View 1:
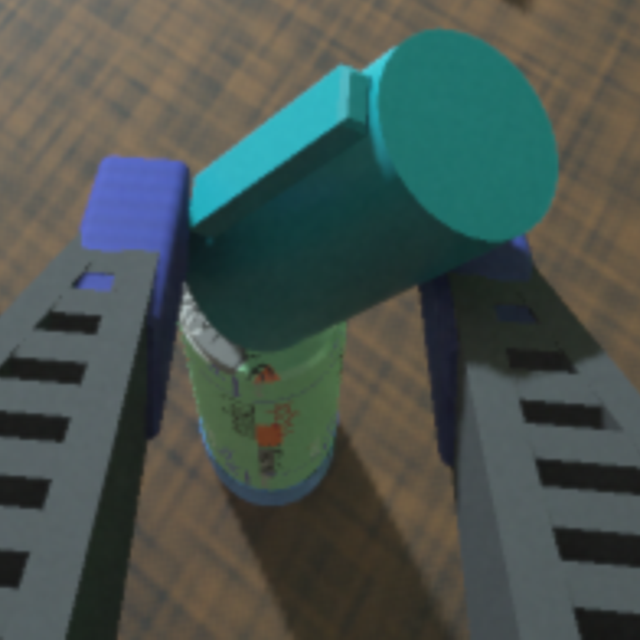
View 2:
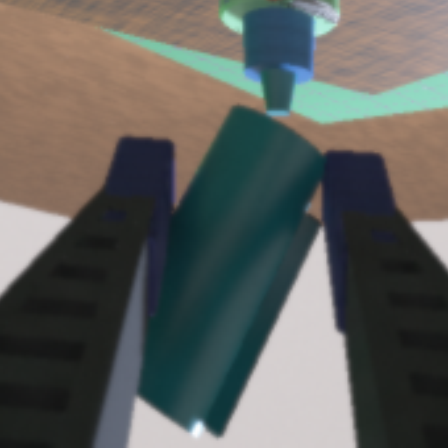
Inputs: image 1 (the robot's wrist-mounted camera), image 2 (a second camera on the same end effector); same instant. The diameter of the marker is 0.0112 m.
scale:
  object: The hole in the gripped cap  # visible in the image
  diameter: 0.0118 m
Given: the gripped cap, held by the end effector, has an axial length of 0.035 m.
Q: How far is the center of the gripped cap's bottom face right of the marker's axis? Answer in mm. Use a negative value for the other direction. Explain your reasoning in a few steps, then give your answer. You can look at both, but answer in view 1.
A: Leading end at (254, 260), marker at (258, 236)
Gap along the axis ≈ 3.8 mm
Pushed straight on, it lands at (255, 273)
Its miss has a component of 4.9 px left
Scale that way ≈ 10.71 px/mm
Offset = 4.9 / 10.71 = 0.5 mm
=> -0.5
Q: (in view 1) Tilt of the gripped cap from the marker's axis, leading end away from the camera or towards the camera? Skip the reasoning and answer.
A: away
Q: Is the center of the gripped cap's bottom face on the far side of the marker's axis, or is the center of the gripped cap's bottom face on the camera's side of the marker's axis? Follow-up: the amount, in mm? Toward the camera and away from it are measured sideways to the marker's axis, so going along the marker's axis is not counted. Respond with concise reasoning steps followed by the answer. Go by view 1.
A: View 1: leading end at (254, 260), marker at (258, 236)
View 2: leading end at (279, 134), marker at (278, 113)
Let g be the gap along the axis, d the offset away from view 1's camera, and s the offset to the right in view 1
s ≈ -0.5 mm
In view 1 it looks -2.0 mm out along the axis: 0.3 g + 0.95 d + 0.01 s = -2.0
In view 2 it looks 2.8 mm out along the axis: 0.97 g + 0.26 d + 0.02 s = 2.8
Solving: g = 3.8 mm, d = -3.3 mm
=> camera's side, 3.3 mm
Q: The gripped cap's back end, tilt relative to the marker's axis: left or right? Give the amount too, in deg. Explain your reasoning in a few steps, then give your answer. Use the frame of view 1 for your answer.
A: Leading end at (254, 260)
30 mm back along its center line: (431, 152)
If it were straight, that would be at (246, 133)
The difference has a component of 185.1 px right
At about 13.55 px/mm, that's 185.1 / 13.55 = 13.7 mm
Its back end leans asin(13.7 / 30) = 27° that way, so its leading end points left
=> right, 27°
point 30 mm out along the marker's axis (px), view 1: (251, 110)
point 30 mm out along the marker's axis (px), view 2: (277, 359)
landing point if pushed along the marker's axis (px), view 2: (279, 107)
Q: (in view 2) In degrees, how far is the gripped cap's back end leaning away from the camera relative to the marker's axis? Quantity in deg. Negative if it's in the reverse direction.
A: 0
